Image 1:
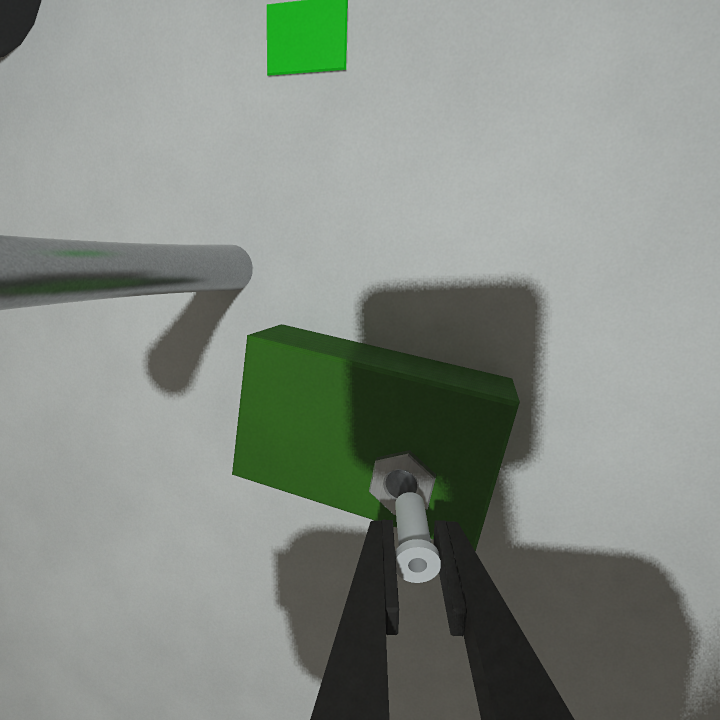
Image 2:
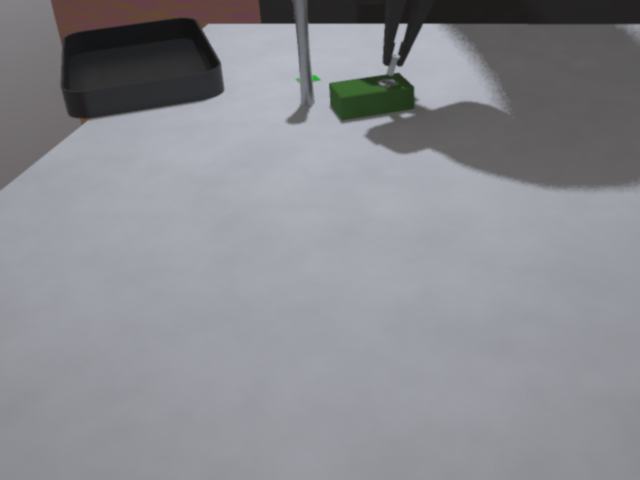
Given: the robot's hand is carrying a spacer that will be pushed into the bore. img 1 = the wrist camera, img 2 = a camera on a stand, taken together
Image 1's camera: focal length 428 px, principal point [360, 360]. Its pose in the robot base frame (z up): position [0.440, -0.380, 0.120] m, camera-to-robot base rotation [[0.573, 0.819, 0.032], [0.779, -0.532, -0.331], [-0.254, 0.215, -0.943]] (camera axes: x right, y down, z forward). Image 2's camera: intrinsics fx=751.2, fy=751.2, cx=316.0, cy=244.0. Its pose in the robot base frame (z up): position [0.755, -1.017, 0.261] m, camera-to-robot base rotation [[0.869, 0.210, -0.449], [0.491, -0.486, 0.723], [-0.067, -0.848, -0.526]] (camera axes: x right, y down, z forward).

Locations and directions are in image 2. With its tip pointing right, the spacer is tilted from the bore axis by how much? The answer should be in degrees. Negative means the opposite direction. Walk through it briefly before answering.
Tip at [389, 74]
10 mm back along its center line: [392, 63]
If it were straight, that would be at [389, 63]
The difference has a component of 3.0 px right
At about 1.13 px/mm, that's 3.0 / 1.13 = 2.7 mm
Its tail end leans asin(2.7 / 10) = 16° that way, so its tip points left
Answer: -16

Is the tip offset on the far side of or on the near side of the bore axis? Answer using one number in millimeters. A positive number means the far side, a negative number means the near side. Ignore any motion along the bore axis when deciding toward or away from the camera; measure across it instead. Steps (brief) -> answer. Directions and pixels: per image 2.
Image 2: tip at [389, 74], bore at [386, 81]
Image 1: tip at [409, 504], bore at [401, 485]
Let g be the gap along the axis, d the offset away from image 2's camera, and s the offset to the right in image 2
s ≈ 3.0 mm
In image 2 it looks 6.8 mm out along the axis: 0.94 g + 0.34 d = 6.8
In image 1 it looks 3.1 mm out along the axis: 0.5 g - 0.84 d + 0.2 s = 3.1
Solving: g = 6.8 mm, d = 1.1 mm
Answer: +1.1

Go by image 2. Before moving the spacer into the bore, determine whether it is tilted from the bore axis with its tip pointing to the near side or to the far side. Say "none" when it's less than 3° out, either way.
none

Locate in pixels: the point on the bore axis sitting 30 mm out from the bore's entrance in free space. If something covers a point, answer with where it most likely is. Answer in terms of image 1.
[373, 567]

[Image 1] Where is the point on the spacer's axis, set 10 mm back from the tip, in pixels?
[413, 536]

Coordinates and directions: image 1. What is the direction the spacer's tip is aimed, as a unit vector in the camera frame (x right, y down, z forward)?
[0.02, -0.35, 0.94]

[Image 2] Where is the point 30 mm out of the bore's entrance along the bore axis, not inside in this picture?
[386, 49]

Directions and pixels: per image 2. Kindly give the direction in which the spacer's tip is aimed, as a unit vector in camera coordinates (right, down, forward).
[-0.20, 0.82, 0.54]

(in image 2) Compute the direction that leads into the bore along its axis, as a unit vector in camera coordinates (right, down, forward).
[0.07, 0.85, 0.53]

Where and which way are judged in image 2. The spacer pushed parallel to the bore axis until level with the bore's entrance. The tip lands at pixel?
[390, 81]

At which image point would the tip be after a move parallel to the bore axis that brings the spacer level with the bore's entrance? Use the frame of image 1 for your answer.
[413, 489]
